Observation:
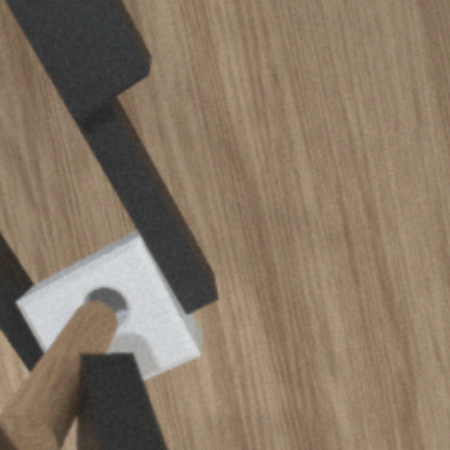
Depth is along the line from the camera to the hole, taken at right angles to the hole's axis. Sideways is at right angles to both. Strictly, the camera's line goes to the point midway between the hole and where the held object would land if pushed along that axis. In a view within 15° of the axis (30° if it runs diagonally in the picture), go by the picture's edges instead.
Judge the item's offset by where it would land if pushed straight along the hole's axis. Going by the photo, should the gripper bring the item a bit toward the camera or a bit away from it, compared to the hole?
A bit away from the camera, 1.5 mm.

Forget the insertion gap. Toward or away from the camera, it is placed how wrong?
Too much toward the camera
